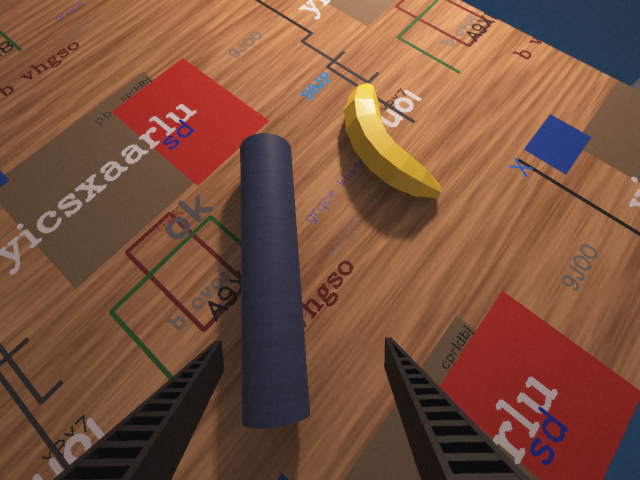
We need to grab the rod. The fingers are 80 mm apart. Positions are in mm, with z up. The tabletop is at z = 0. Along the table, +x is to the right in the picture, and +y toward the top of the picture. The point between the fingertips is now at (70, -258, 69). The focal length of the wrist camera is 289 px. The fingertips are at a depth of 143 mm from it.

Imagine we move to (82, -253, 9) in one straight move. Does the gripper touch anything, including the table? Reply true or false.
true
